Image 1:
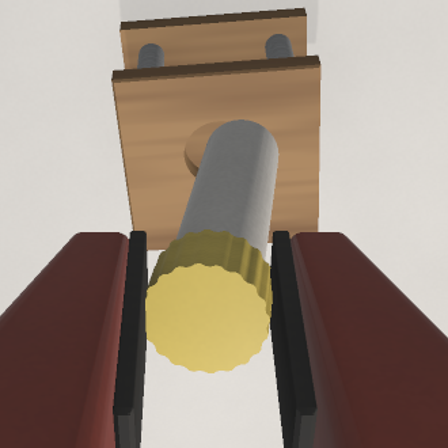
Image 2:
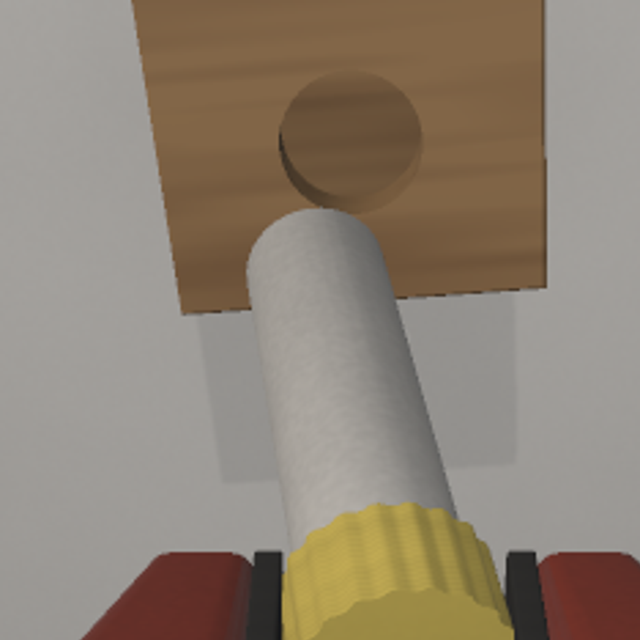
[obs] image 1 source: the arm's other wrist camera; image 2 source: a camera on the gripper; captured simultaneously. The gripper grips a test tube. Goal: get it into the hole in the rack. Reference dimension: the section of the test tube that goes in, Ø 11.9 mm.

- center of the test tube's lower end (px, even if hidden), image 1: (242, 152)
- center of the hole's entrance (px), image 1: (220, 154)
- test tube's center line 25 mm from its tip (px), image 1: (227, 220)
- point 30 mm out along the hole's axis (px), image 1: (225, 251)
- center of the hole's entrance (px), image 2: (350, 144)
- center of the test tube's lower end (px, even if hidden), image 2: (314, 266)
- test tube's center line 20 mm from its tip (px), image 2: (343, 398)
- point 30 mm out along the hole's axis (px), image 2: (349, 283)
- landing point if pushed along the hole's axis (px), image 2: (317, 215)
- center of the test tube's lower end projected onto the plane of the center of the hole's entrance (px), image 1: (239, 120)

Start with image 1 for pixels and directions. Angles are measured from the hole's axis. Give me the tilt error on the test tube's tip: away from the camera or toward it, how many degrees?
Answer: Away from the camera, 7°

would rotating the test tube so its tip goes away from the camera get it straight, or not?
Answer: no

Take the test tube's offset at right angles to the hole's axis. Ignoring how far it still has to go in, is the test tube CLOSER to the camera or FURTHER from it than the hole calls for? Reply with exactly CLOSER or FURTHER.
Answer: CLOSER

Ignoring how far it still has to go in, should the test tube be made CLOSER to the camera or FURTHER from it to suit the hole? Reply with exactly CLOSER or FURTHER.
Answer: FURTHER

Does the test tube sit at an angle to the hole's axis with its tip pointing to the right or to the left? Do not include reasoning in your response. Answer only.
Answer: right

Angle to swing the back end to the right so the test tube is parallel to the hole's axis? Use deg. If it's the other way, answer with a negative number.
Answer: 7

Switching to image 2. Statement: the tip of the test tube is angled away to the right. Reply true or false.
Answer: false

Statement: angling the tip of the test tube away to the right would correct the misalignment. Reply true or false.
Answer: true

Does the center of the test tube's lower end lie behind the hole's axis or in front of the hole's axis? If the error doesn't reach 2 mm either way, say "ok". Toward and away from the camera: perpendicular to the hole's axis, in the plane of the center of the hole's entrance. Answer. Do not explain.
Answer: behind

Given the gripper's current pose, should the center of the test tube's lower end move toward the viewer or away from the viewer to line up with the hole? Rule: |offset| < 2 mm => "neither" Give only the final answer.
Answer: toward

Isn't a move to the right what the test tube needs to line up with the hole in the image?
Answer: Yes
